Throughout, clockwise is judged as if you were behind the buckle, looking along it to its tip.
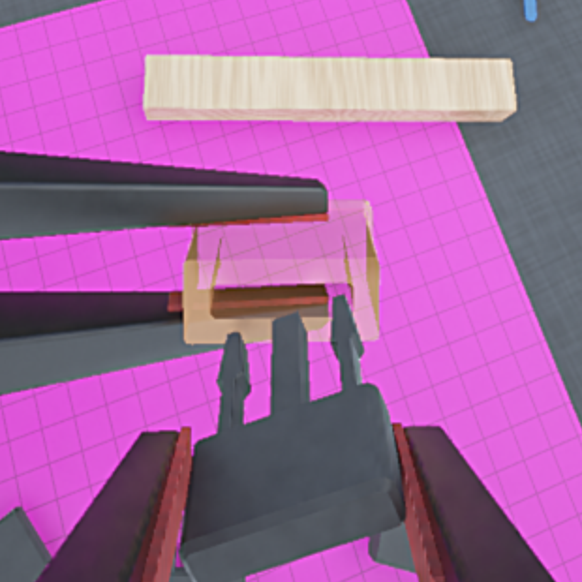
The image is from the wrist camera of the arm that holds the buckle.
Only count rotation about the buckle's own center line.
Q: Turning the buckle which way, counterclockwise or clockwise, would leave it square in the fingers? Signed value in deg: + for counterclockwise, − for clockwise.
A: -21
